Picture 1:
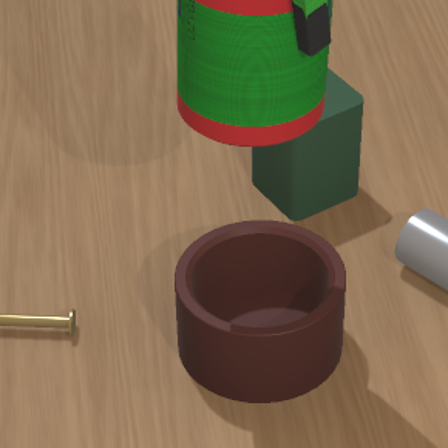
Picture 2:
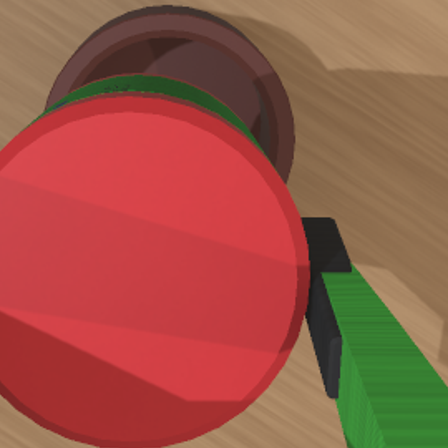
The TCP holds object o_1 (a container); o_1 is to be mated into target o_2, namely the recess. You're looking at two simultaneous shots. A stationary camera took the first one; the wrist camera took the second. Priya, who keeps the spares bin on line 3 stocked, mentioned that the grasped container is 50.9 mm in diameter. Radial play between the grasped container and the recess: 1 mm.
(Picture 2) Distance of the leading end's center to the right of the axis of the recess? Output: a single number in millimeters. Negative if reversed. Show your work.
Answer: Leading end at x=140, y=203, recess at x=167, y=140
Gap along the axis ≈ 75.1 mm
Pushed straight in, it lands at x=146, y=139
Its miss has a component of 21.7 px to the left
Scale that way ≈ 3.9 px/mm
Offset = 21.7 / 3.9 = 5.6 mm
Answer: -5.6

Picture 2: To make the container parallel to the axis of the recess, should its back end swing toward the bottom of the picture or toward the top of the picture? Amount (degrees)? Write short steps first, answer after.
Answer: Leading end at x=140, y=203
50 mm back along its center line: x=132, y=258
If it were straight, that would be at x=133, y=276
The difference has a component of 18.0 px toward the top of the picture
At about 6.39 px/mm, that's 18.0 / 6.39 = 2.8 mm
Its back end leans asin(2.8 / 50) = 3° that way, so its leading end points toward the bottom of the picture
Answer: 3° down

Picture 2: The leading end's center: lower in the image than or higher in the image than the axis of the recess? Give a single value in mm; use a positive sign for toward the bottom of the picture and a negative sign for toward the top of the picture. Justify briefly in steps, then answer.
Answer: Leading end at x=140, y=203, recess at x=167, y=140
Gap along the axis ≈ 75.1 mm
Pushed straight in, it lands at x=146, y=139
Its miss has a component of 1.6 px toward the top of the picture
Scale that way ≈ 3.84 px/mm
Offset = 1.6 / 3.84 = 0.4 mm
Answer: -0.4
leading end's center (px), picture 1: x=250, y=107
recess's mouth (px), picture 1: x=259, y=275
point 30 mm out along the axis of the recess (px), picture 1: x=259, y=214
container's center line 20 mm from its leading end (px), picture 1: x=252, y=57
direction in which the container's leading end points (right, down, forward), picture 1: [0.03, 0.72, 0.69]
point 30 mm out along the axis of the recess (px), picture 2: x=168, y=162
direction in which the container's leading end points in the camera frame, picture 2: [0.01, -0.10, 0.99]
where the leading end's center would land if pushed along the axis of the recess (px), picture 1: x=250, y=267

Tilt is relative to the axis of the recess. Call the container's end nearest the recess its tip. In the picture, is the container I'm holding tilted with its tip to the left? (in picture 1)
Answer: Yes
